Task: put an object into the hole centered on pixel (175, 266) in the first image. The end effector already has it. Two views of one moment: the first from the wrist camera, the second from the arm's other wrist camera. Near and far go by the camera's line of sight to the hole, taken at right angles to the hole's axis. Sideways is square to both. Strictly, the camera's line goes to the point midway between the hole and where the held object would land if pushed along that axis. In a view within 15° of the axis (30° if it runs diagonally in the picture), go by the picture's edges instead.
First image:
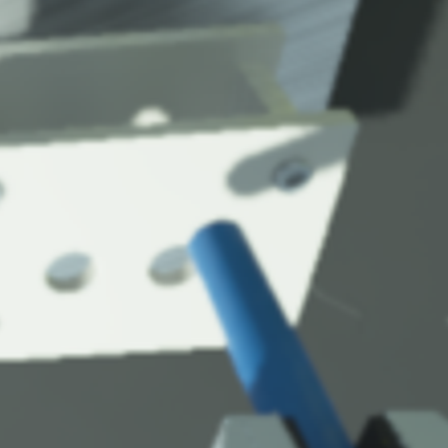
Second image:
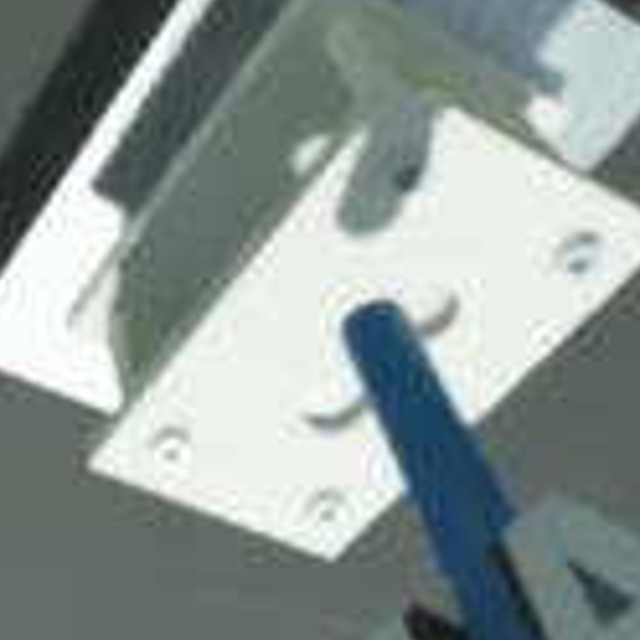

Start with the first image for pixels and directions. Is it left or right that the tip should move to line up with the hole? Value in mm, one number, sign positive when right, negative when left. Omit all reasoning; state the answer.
-4.8
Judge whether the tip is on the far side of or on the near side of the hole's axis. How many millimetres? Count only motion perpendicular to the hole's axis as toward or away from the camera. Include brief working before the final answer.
The first image: tip at (216, 241), hole at (175, 266)
The second image: tip at (373, 326), hole at (425, 315)
Let g be the gap along the axis, d the offset away from the first image's camera, and s the offset to the right in the first image
s ≈ 4.8 mm
In the first image it looks -0.8 mm out along the axis: 0.66 g + 0.75 d - 0.02 s = -0.8
In the second image it looks -3.8 mm across the axis (right is positive): 0.82 d + 0.58 s = -3.8
Solving: g = 8.1 mm, d = -8.0 mm
Answer: Near side, 8.0 mm
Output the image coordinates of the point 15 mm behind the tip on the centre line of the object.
(261, 340)
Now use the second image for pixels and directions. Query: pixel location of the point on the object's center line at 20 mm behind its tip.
(458, 502)
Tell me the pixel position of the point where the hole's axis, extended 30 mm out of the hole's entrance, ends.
(562, 565)
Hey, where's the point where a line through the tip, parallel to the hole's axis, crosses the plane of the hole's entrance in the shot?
(346, 271)
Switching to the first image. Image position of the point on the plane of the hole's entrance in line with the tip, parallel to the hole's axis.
(194, 197)
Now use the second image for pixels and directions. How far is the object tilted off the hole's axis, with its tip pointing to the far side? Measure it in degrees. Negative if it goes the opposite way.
-1
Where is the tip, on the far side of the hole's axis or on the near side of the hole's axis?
Near side
